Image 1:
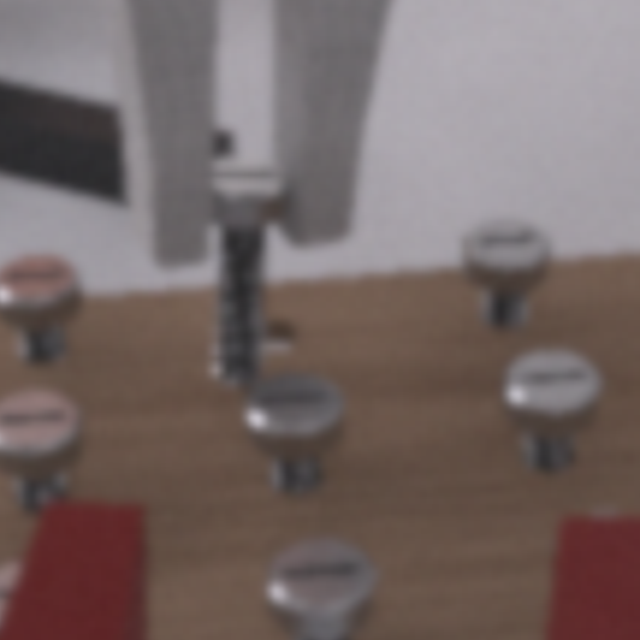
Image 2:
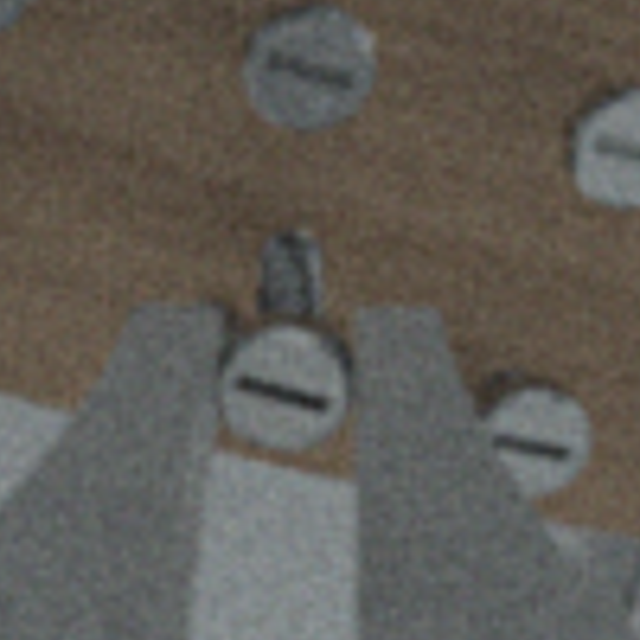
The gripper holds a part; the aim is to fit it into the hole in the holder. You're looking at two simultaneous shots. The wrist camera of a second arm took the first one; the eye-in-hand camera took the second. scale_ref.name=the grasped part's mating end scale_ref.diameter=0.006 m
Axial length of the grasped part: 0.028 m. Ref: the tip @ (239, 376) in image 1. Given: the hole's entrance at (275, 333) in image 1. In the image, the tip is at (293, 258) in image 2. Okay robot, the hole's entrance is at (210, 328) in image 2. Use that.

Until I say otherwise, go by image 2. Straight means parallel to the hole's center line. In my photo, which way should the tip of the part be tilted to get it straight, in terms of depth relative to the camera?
Away from the camera
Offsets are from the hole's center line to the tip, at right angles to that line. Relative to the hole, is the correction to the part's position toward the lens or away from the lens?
Away from the lens
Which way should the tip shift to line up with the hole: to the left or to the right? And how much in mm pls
left, 8.5 mm
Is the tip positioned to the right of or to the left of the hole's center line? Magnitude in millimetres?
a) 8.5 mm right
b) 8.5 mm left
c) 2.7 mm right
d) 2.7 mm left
a
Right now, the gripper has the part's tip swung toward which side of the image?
Right
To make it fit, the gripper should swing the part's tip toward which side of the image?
Left
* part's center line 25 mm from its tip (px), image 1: (242, 196)
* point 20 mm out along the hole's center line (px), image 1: (269, 202)
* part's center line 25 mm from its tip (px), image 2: (284, 377)
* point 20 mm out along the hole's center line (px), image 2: (215, 414)
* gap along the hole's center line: 0.5 mm
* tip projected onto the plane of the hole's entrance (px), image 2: (292, 256)
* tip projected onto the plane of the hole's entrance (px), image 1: (239, 379)
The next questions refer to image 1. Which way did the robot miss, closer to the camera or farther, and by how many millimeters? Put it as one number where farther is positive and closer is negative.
-9.6 mm
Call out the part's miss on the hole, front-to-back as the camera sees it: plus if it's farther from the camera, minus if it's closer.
-9.6 mm
